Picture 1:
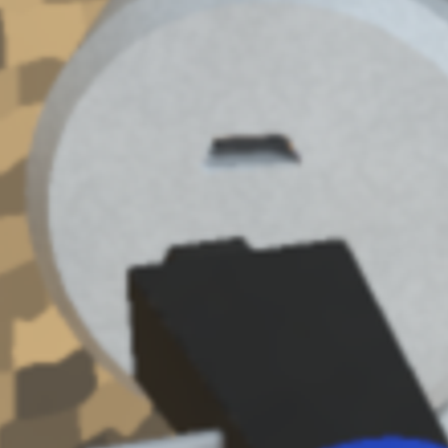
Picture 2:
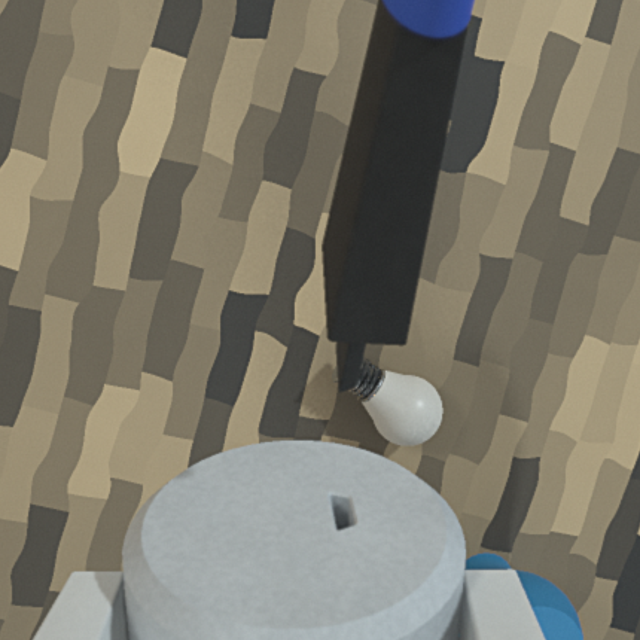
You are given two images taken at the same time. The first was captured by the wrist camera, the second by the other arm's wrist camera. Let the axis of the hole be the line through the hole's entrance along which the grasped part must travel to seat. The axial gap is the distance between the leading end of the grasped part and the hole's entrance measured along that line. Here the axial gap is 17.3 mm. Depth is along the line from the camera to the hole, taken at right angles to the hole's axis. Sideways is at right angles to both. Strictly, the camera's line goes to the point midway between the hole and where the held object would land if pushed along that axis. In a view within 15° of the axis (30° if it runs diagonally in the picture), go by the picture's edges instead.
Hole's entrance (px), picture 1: (249, 152)
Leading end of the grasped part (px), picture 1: (206, 254)
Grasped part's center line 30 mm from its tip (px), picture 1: (310, 420)
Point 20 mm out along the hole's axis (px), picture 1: (197, 272)
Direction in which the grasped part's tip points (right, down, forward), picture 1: [-0.32, -0.17, 0.93]
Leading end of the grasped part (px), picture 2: (345, 370)
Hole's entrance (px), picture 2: (342, 510)
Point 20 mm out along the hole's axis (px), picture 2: (345, 346)
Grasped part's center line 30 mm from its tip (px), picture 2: (396, 129)
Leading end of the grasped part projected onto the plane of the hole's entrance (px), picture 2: (343, 510)
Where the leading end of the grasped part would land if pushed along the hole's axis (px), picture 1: (250, 151)
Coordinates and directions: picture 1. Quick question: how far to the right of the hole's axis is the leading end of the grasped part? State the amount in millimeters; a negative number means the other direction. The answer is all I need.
0.0
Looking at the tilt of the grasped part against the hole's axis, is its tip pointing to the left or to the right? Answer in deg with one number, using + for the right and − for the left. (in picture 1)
-16.5
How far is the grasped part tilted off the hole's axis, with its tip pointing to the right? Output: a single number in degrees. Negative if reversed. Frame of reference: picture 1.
-16.5
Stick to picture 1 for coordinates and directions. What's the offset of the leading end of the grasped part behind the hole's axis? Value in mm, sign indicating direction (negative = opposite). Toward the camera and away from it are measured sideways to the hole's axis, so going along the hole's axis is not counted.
-0.1
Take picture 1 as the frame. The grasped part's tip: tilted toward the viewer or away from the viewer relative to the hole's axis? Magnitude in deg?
Away, 14.2 degrees
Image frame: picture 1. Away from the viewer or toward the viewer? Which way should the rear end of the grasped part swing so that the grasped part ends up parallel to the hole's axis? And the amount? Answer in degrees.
Away, 14.2 degrees
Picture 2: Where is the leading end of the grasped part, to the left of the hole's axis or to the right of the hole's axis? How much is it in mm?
0.0 mm
